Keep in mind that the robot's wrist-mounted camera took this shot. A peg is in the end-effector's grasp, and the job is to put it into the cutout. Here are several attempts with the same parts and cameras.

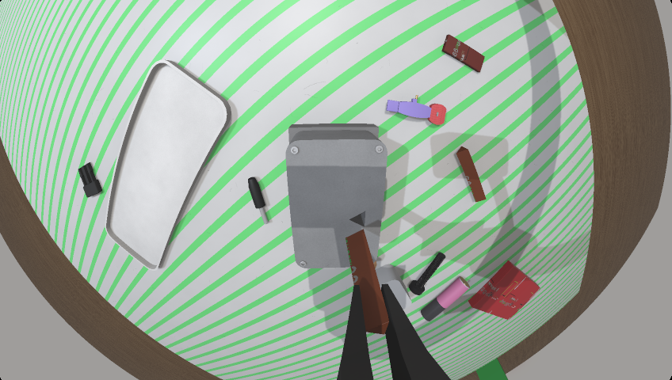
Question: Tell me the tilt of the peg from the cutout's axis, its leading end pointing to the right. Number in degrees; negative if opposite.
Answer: 0
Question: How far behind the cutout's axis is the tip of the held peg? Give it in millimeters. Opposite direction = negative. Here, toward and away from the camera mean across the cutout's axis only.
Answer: -1.2
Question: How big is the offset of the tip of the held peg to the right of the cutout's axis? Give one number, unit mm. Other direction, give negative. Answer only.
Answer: -4.4
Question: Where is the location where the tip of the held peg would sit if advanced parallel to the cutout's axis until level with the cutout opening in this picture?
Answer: [352, 219]
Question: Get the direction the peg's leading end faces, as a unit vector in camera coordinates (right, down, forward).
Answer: [-0.08, -0.47, 0.88]

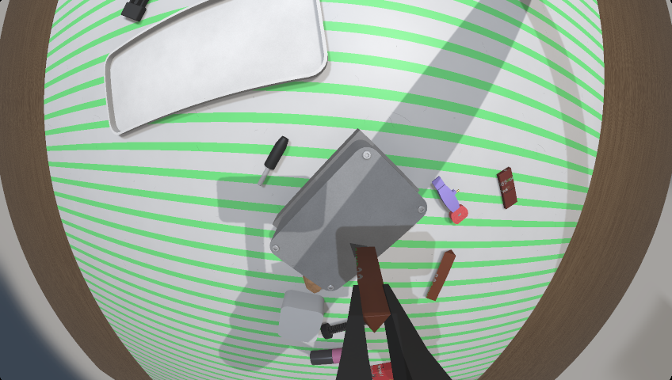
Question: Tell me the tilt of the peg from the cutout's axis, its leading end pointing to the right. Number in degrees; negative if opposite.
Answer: 1
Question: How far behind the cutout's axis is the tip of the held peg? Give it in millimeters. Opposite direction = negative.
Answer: -3.5
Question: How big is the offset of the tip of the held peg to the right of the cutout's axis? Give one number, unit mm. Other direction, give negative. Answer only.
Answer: 4.4
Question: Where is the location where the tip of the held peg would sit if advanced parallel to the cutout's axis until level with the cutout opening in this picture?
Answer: [363, 243]
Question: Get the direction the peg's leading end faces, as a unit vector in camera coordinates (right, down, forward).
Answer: [0.04, -0.22, 0.97]

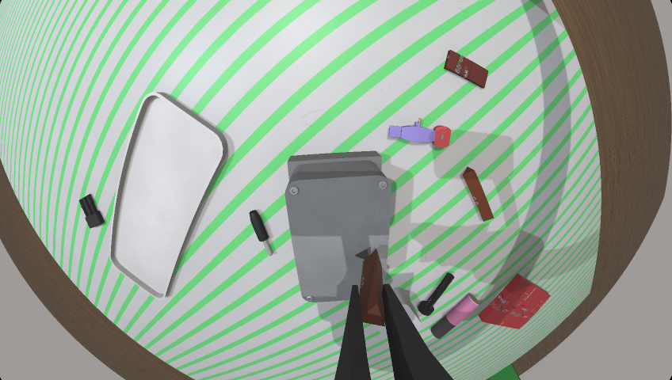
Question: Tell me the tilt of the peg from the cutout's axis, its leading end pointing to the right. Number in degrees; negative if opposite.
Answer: 7
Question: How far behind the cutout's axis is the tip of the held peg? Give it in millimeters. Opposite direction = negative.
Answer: -0.8
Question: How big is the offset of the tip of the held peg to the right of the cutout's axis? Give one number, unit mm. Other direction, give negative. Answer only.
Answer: 4.6
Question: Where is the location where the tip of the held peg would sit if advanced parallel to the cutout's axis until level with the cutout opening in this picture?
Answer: [371, 251]
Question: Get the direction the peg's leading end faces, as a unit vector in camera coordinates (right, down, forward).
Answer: [0.15, -0.11, 0.98]
